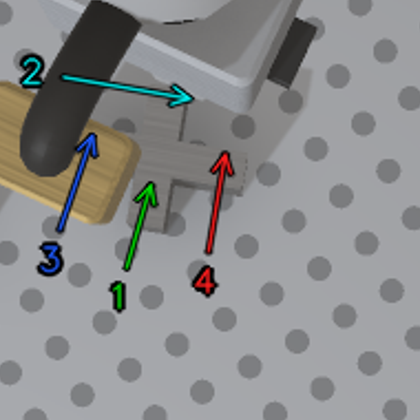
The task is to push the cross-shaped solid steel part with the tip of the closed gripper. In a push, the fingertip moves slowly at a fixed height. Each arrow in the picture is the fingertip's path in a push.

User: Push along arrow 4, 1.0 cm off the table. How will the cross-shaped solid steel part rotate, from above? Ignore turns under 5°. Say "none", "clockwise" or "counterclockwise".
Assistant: counterclockwise
